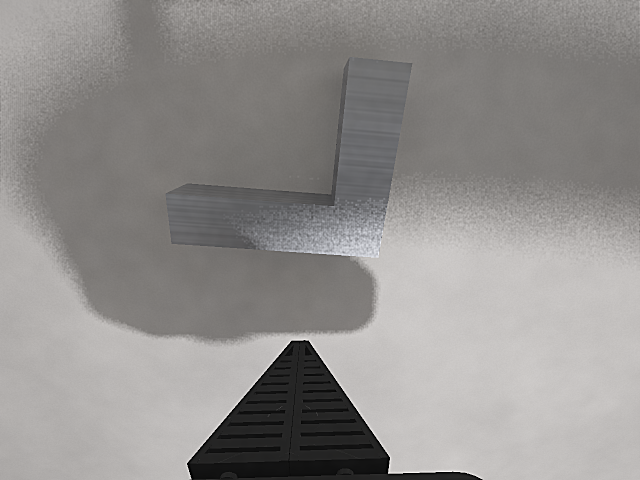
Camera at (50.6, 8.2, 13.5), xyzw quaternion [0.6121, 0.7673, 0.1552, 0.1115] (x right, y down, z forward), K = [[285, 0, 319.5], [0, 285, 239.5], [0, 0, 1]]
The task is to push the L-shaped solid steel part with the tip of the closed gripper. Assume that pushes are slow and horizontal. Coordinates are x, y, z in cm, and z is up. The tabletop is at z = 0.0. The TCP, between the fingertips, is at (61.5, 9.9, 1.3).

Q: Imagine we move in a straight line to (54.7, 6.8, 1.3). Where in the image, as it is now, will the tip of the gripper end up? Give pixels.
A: (263, 215)

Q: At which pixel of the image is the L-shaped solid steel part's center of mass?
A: (309, 191)

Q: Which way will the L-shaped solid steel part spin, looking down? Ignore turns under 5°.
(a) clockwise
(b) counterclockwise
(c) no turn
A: a

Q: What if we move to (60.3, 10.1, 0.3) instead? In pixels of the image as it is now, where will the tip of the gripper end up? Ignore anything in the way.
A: (310, 316)

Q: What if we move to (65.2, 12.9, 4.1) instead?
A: (341, 450)

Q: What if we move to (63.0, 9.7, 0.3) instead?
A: (292, 351)
